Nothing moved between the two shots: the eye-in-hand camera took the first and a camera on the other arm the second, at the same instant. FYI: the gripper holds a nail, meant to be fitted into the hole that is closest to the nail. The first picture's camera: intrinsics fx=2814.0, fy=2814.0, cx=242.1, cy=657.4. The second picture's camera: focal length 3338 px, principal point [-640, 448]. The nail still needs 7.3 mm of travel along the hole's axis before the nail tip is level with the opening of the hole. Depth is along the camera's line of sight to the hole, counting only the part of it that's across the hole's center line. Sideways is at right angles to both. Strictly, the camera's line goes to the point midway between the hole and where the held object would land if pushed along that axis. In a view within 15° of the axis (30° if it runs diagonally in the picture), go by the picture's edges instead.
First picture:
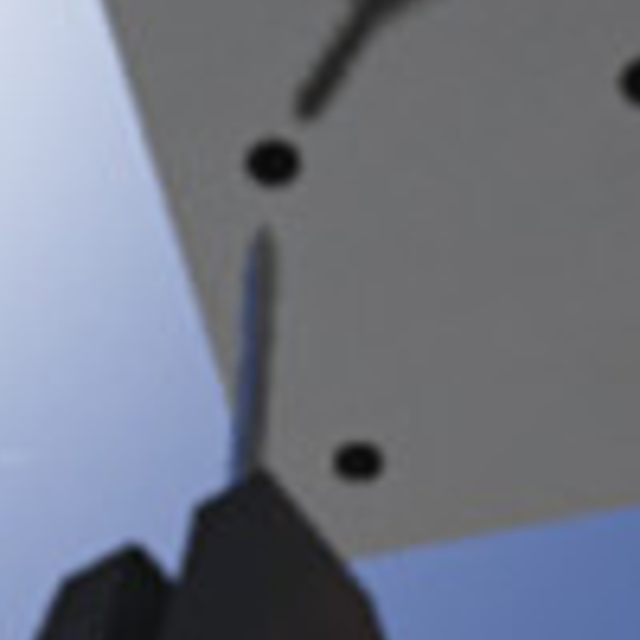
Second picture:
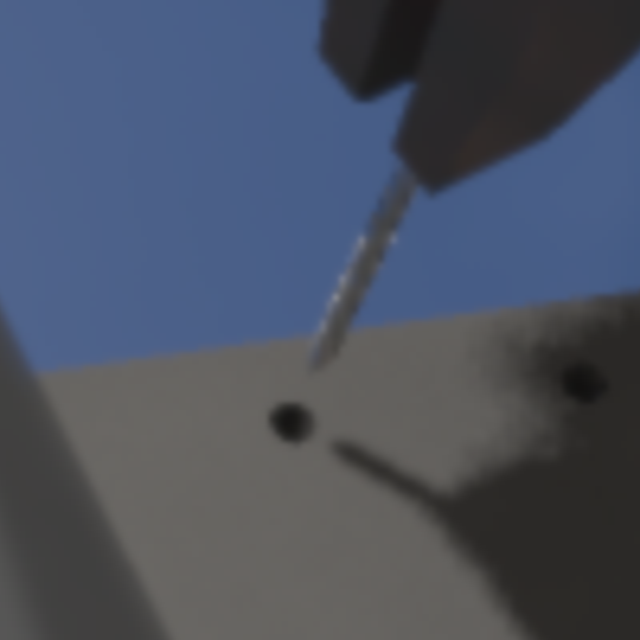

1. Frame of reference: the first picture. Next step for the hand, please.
It's lined up and straight, so push it straight in.
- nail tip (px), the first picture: [265, 226]
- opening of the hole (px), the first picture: [273, 163]
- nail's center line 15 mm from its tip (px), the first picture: [254, 366]
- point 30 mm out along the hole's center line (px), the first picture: [267, 435]
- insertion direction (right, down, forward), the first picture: [0.02, -0.64, 0.77]
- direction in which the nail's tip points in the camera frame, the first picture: [0.05, -0.65, 0.76]
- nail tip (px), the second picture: [313, 372]
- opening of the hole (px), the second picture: [292, 422]
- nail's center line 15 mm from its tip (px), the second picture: [363, 267]
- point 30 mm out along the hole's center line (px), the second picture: [402, 221]
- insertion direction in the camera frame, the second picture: [-0.01, 0.47, 0.88]
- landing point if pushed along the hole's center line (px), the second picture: [288, 417]
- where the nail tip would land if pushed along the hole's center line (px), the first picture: [266, 167]
